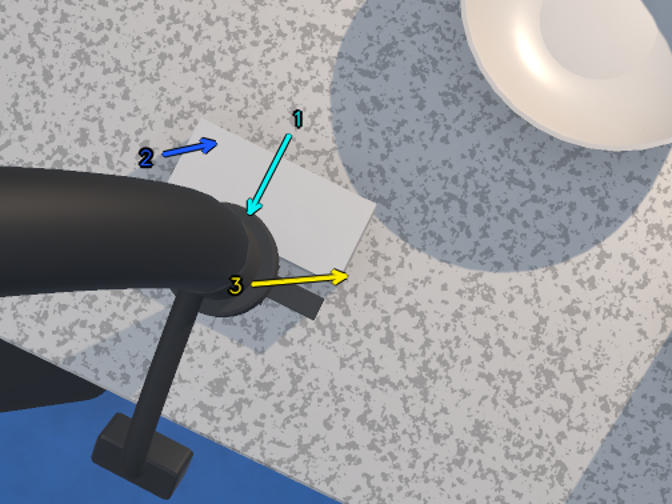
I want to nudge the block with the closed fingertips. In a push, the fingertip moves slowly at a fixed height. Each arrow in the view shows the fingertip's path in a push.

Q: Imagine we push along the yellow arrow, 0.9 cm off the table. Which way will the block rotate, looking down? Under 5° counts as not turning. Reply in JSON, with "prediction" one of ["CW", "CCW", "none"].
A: {"prediction": "CCW"}
